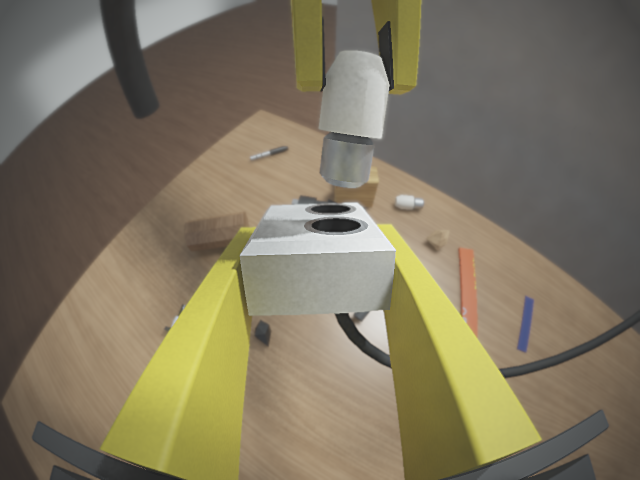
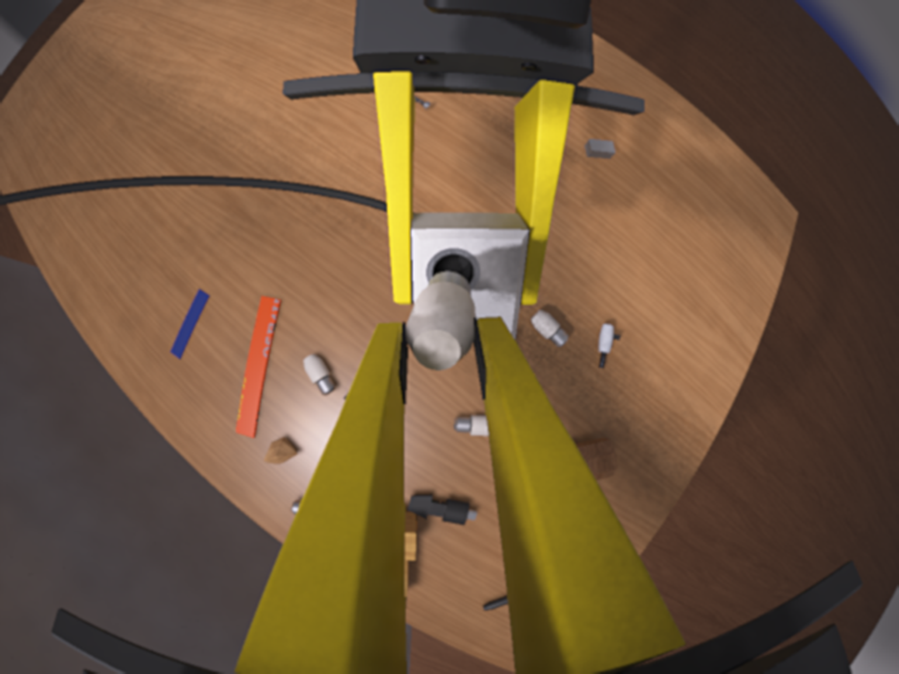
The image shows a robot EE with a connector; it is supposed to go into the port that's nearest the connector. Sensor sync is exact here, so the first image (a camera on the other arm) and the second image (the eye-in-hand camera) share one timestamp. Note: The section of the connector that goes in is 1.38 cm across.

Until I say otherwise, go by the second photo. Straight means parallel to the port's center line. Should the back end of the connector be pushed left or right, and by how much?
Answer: Right, 6.9°
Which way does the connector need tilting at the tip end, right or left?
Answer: Left
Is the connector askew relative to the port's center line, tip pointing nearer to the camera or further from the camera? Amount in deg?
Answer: 7.2 degrees further
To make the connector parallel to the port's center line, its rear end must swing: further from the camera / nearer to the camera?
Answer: Further
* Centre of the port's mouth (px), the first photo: [336, 224]
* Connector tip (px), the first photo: [343, 182]
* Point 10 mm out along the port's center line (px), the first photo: [335, 190]
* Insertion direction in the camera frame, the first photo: [0.03, 0.94, 0.33]
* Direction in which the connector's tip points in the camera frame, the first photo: [-0.11, 0.90, 0.43]
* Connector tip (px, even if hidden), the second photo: [449, 290]
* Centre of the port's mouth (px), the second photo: [453, 272]
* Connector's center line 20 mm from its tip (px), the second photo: [442, 320]
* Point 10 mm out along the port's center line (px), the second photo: [455, 287]
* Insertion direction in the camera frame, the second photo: [-0.04, -0.58, 0.81]
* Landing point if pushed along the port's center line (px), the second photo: [447, 273]
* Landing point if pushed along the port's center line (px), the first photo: [343, 224]
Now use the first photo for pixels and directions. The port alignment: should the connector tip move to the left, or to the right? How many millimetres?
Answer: 2.0 mm left
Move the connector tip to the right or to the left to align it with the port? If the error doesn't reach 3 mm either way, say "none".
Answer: none
